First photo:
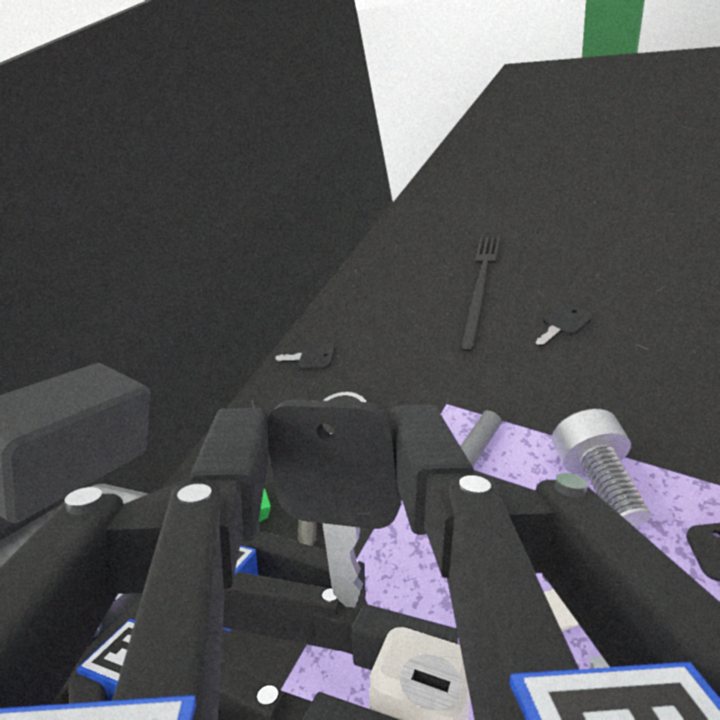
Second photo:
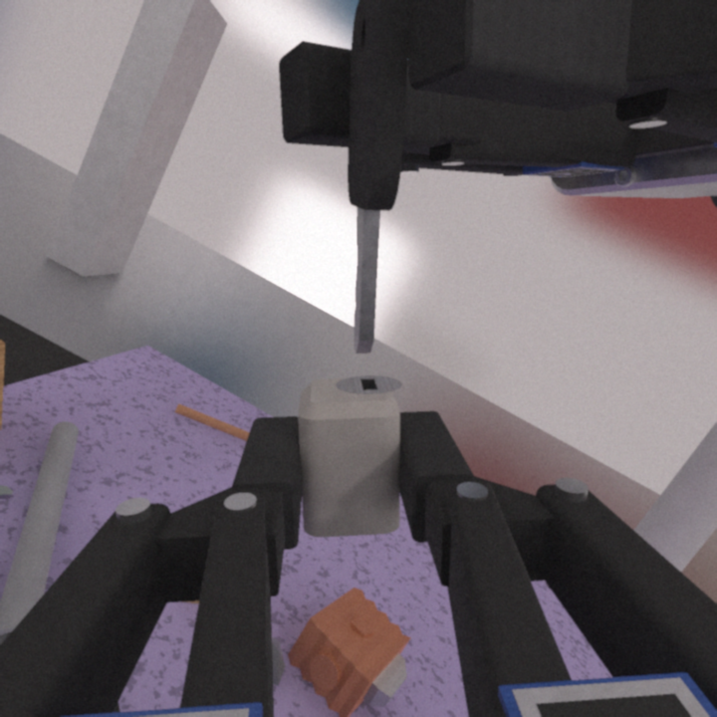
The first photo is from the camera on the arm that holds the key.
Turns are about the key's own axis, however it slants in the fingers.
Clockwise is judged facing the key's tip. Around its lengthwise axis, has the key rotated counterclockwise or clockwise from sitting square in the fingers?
Counterclockwise
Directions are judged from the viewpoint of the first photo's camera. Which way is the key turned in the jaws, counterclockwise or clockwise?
Clockwise
